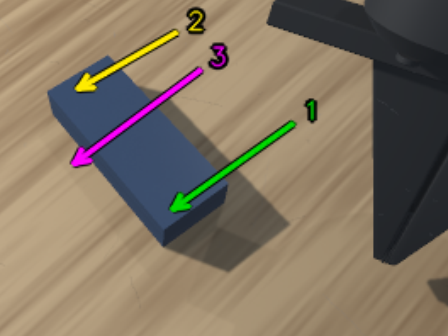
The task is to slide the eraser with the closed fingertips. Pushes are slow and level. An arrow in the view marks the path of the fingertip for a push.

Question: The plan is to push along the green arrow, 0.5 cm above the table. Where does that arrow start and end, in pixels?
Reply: From (292, 124) to (173, 208)

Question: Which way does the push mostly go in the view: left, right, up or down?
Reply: left

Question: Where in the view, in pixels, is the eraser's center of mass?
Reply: (134, 146)

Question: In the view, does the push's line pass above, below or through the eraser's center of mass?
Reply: Below it

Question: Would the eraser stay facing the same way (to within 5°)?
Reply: No
